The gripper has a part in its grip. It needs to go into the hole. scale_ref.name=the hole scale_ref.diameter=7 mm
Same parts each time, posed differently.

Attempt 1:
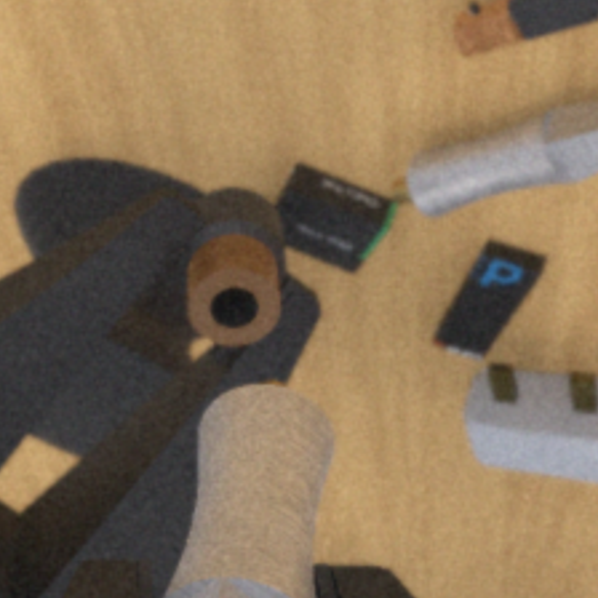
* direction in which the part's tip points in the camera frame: [0.26, -0.54, 0.80]

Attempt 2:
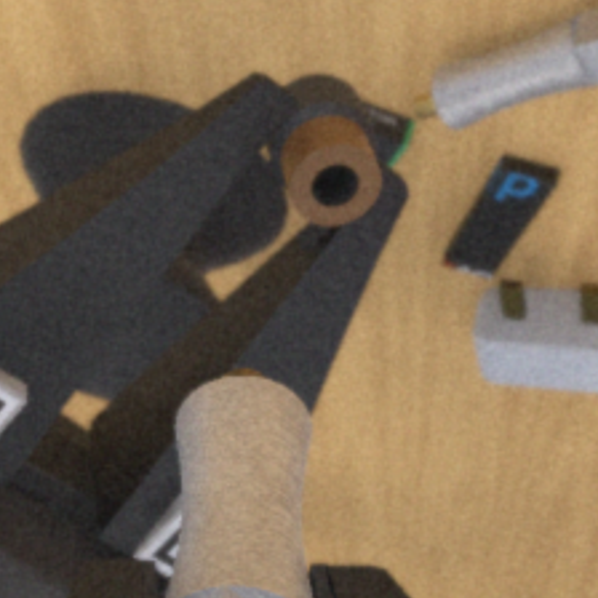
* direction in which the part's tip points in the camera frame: [0.16, -0.59, 0.79]

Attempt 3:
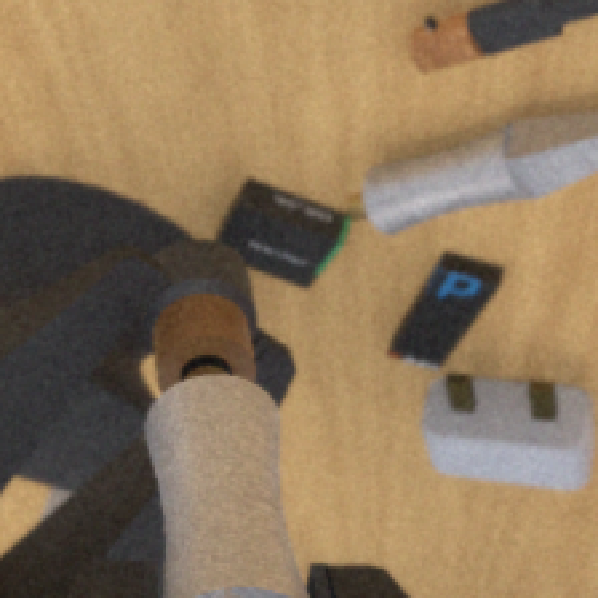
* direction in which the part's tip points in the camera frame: [0.05, -0.60, 0.80]

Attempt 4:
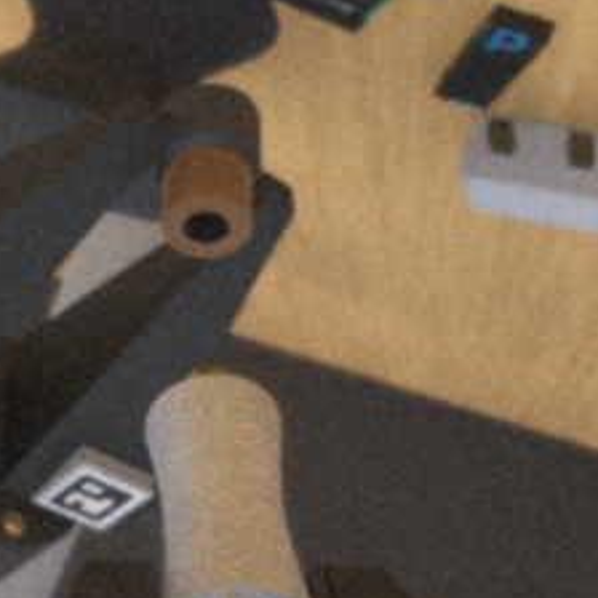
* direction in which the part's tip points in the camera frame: [0.05, -0.60, 0.80]

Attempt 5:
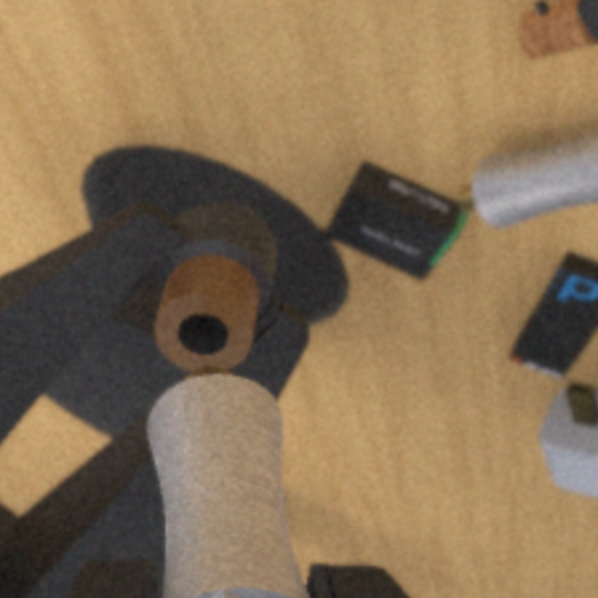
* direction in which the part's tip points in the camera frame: [0.06, -0.60, 0.79]

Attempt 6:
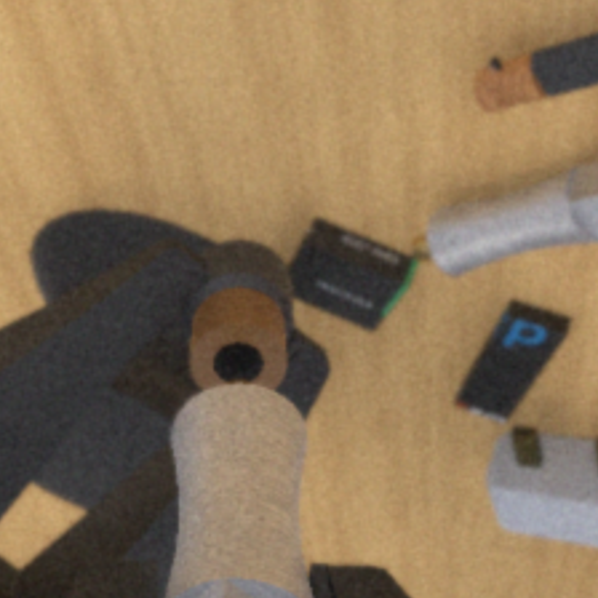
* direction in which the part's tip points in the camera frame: [0.16, -0.55, 0.82]

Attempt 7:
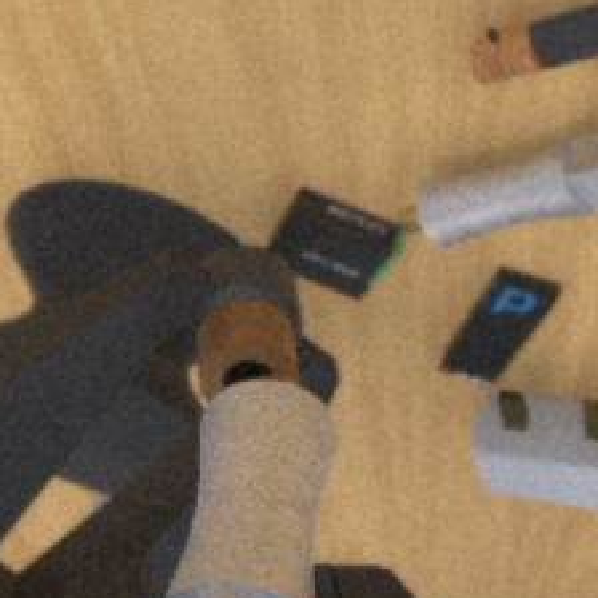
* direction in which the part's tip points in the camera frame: [0.26, -0.57, 0.78]

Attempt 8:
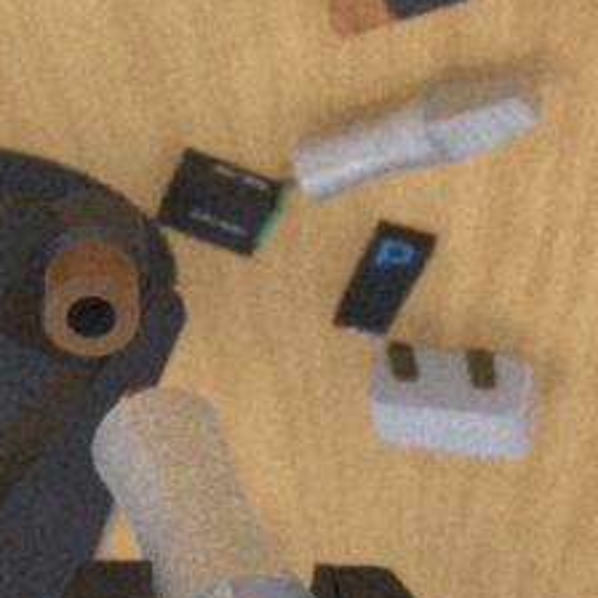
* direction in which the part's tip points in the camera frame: [-0.15, -0.52, 0.84]
